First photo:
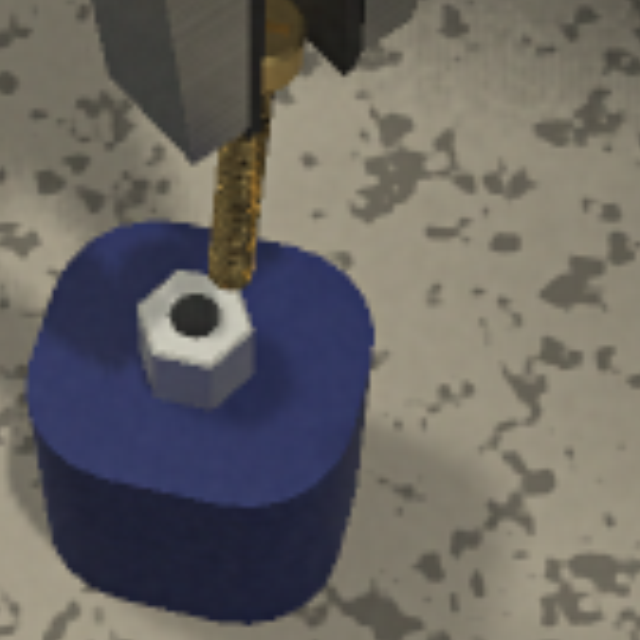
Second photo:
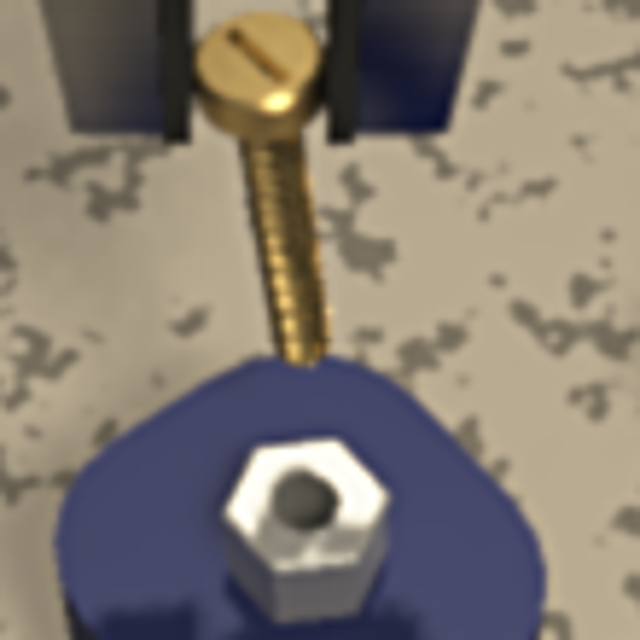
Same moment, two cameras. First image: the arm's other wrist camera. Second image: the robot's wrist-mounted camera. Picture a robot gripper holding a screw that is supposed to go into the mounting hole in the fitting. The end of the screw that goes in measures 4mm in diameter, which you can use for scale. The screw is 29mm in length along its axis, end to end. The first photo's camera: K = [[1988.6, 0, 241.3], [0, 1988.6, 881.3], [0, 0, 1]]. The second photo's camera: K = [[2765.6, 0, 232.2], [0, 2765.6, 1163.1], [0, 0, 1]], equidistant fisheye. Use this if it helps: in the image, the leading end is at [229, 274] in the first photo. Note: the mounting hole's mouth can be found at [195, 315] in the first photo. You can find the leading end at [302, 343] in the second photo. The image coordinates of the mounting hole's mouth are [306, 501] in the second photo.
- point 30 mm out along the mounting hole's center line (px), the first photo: [189, 91]
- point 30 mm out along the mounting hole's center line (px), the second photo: [304, 233]
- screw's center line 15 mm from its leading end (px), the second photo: [280, 202]
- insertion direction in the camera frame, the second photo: [0.03, 0.31, 0.95]
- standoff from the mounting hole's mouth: 11.6 mm
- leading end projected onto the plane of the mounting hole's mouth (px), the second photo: [303, 440]
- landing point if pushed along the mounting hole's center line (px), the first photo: [229, 350]
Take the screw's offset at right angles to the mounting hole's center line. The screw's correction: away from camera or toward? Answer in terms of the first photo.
Away from the camera.
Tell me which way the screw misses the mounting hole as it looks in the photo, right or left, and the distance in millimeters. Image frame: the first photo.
Right, 3.2 millimeters
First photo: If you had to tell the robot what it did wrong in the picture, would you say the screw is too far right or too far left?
I'd say it's too far right.
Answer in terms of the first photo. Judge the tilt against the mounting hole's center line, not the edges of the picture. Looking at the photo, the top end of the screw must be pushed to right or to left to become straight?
left
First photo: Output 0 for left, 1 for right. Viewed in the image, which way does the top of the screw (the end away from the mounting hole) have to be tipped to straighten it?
0
